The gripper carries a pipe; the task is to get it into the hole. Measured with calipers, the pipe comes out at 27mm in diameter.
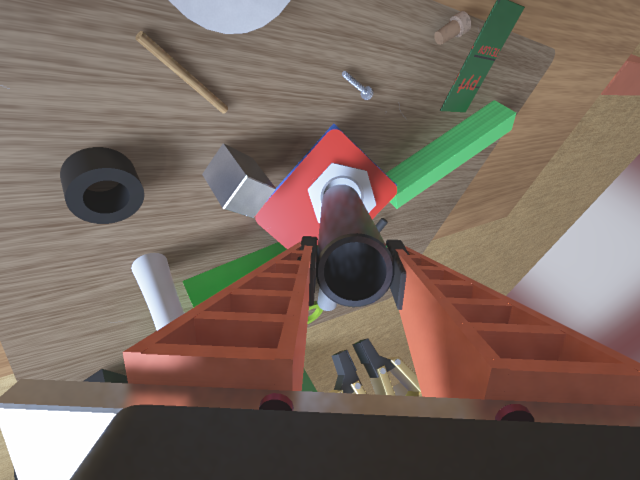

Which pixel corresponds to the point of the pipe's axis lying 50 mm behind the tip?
(344, 220)
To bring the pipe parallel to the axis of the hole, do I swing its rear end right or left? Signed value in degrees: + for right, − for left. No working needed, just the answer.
0
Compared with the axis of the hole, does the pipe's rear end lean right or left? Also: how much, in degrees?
0°
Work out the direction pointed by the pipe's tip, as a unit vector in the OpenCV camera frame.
[0.02, -0.28, 0.96]
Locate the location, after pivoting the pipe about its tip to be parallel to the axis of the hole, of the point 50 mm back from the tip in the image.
(344, 220)
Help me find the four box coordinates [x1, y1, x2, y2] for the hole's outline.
[323, 178, 360, 215]
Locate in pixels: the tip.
(341, 204)
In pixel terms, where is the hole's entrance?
(342, 197)
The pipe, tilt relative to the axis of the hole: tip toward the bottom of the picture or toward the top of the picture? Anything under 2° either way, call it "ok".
ok
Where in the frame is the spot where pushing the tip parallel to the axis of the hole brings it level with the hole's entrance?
(340, 198)
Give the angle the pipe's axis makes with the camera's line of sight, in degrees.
10°
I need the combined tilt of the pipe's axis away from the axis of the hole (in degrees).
0°
